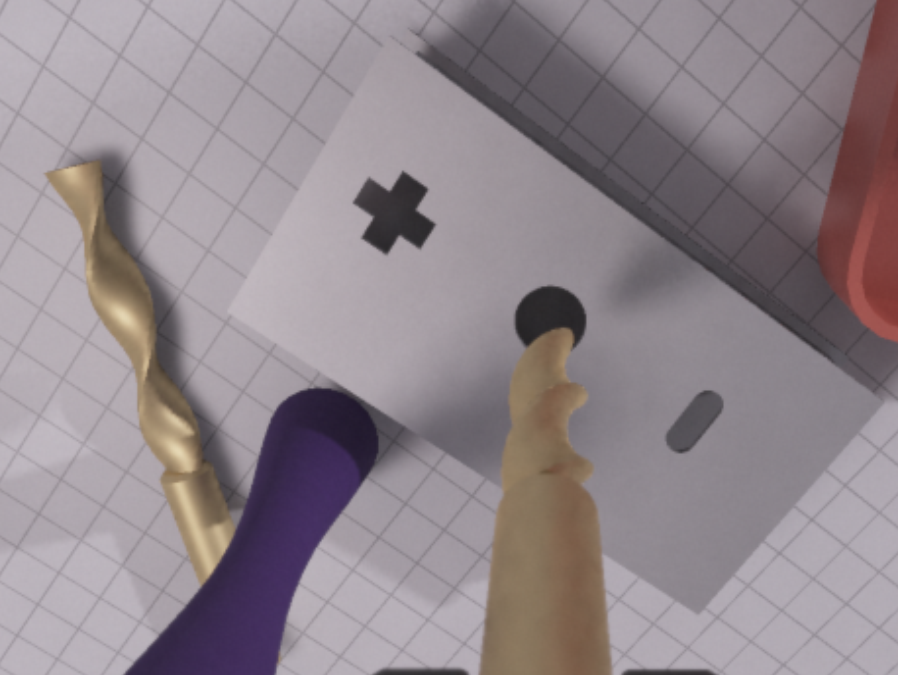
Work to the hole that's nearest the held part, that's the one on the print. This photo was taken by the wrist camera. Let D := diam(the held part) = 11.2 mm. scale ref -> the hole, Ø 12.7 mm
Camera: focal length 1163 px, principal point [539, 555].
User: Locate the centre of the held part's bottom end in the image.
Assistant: [548, 357]
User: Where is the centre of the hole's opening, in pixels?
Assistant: [550, 322]
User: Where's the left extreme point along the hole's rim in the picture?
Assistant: [514, 322]
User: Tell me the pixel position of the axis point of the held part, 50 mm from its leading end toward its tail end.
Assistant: [547, 477]
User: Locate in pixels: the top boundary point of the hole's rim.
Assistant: [550, 285]
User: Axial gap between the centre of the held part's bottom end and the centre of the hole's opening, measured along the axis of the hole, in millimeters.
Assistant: 24.9 mm
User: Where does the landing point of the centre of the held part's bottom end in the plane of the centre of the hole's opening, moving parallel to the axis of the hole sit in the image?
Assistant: [548, 316]
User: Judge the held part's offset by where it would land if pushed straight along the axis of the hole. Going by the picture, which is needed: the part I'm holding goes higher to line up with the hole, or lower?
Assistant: lower
